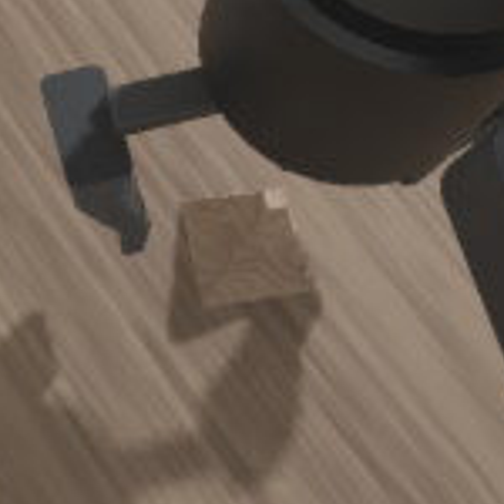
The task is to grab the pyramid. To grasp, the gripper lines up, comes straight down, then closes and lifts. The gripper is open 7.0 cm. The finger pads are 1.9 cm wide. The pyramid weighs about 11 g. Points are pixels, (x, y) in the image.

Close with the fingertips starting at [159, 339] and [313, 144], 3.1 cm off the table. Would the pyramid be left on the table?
No.
